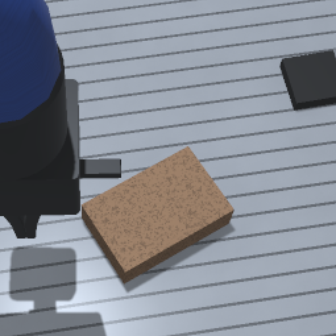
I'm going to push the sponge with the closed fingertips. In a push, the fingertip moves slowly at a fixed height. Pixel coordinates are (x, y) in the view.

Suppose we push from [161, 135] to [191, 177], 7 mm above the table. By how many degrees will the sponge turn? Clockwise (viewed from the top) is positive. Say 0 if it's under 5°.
18
